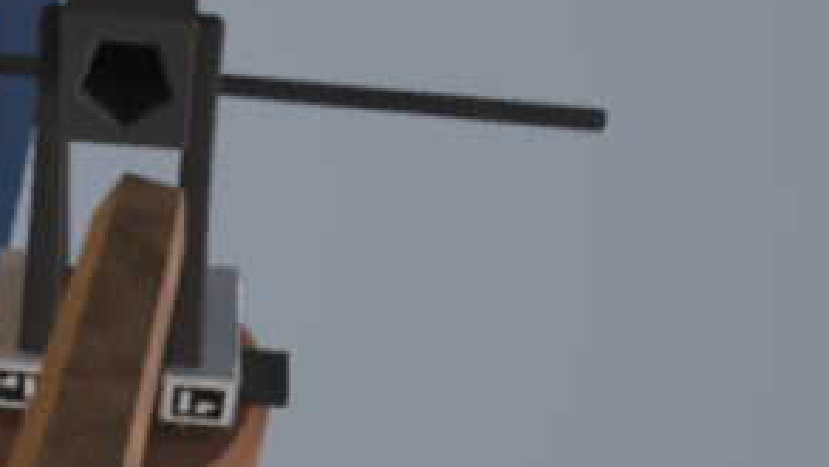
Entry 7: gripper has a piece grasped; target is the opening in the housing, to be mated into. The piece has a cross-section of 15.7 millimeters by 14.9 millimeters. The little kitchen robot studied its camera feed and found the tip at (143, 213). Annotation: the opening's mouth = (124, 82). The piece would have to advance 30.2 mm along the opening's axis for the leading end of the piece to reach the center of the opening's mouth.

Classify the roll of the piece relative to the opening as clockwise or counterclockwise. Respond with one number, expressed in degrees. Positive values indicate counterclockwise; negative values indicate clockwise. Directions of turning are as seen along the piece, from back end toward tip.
-12
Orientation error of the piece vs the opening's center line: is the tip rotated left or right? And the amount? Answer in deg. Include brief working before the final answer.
Tip at (143, 213)
50 mm back along its center line: (97, 385)
If it were straight, that would be at (128, 378)
The difference has a component of 29.9 px left
At about 7.68 px/mm, that's 29.9 / 7.68 = 3.9 mm
Its back end leans asin(3.9 / 50) = 4° that way, so its tip points right
So: 4 degrees right
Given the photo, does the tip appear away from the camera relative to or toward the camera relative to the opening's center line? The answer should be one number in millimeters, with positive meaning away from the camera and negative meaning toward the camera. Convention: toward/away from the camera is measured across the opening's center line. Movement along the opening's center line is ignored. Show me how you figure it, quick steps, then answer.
Tip at (143, 213), opening at (124, 82)
Gap along the axis ≈ 30.2 mm
Pushed straight in, it lands at (149, 143)
Its miss has a component of 57.7 px away from the camera
Scale that way ≈ 5.18 px/mm
Offset = 57.7 / 5.18 = 11.1 mm
So: 11.1
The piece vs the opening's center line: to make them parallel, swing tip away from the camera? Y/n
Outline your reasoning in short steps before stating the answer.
Tip at (143, 213)
50 mm back along its center line: (97, 385)
If it were straight, that would be at (128, 378)
The difference has a component of 11.8 px away from the camera
At about 6.53 px/mm, that's 11.8 / 6.53 = 1.8 mm
Its back end leans asin(1.8 / 50) = 2° that way, so its tip points toward the camera
So: yes
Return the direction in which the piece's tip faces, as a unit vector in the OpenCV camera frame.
[0.17, -0.44, 0.88]
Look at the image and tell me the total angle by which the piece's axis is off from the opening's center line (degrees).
5
